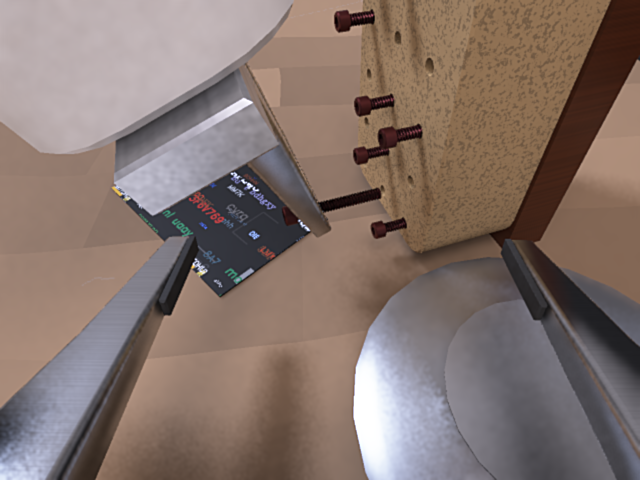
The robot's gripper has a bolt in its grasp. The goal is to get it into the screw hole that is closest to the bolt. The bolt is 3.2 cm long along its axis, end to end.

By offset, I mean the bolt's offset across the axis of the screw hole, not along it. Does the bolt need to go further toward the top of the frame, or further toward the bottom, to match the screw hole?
Further toward the top
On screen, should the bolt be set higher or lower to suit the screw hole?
higher
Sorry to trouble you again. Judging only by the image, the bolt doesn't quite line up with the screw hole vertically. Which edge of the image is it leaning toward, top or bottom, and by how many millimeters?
Bottom, 1 mm
